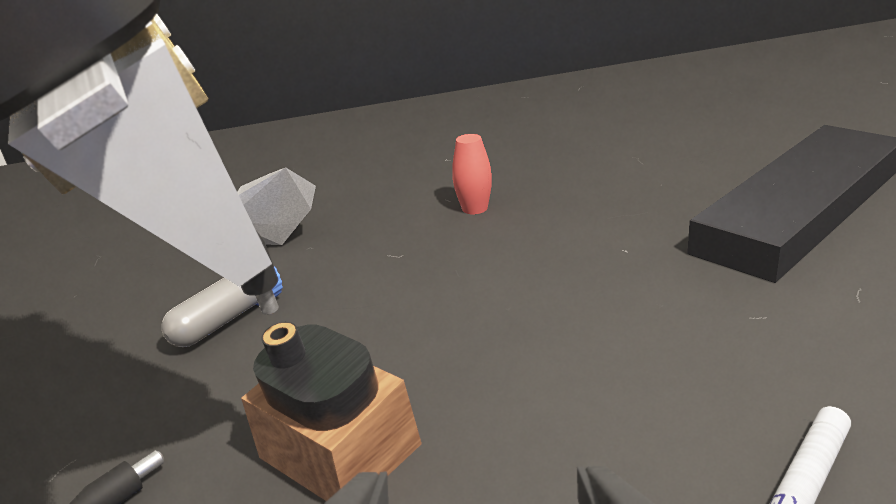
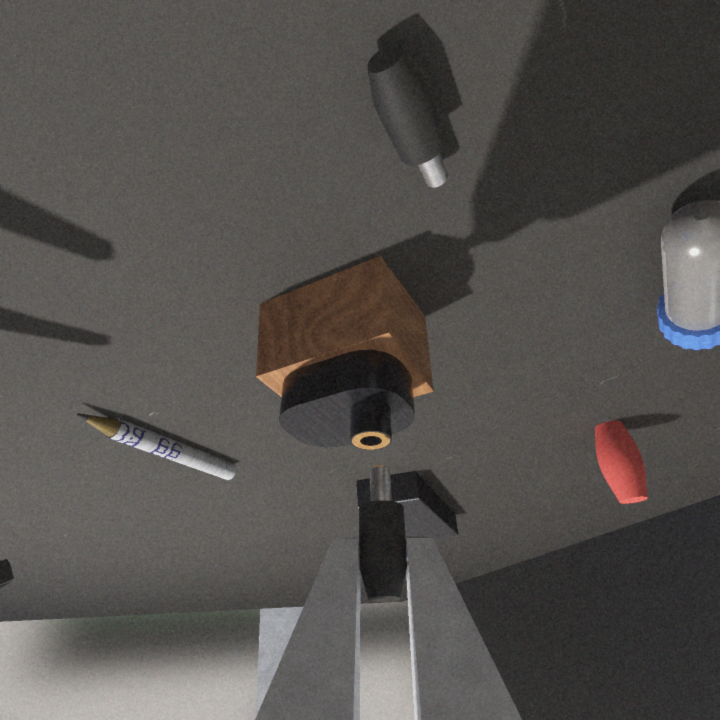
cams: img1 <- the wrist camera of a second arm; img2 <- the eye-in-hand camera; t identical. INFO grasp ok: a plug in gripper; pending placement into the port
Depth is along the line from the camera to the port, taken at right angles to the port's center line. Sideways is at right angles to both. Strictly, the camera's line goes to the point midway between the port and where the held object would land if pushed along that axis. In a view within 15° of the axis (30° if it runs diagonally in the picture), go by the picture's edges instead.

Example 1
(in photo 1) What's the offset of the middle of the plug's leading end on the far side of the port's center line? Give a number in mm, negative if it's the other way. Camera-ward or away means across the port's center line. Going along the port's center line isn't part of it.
+2.2
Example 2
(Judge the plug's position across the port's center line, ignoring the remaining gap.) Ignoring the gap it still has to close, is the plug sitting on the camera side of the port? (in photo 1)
No
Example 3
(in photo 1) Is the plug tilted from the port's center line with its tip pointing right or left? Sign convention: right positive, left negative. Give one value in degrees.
0
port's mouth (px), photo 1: (279,333)
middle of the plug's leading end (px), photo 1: (270,311)
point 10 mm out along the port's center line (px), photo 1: (270,310)
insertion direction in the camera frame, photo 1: [0.17, 0.82, 0.55]
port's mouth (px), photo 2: (371,440)
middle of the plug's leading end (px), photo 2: (379,467)
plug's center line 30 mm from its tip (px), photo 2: (383,588)
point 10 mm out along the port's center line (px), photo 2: (371,474)
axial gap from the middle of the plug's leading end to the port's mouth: 8.0 mm
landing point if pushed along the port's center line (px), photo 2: (379,441)
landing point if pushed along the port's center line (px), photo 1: (278,329)
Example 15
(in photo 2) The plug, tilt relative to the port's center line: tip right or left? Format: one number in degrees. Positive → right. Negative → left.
0
